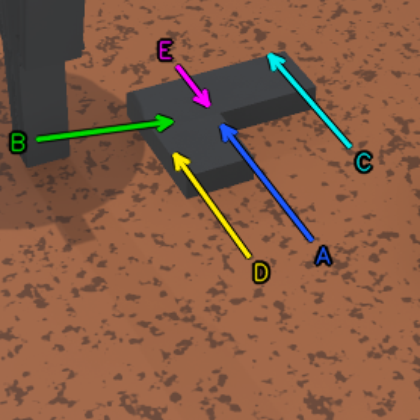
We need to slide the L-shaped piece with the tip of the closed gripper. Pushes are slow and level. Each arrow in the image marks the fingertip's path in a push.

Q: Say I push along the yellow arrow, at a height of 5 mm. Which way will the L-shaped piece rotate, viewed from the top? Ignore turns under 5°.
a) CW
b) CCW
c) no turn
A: a
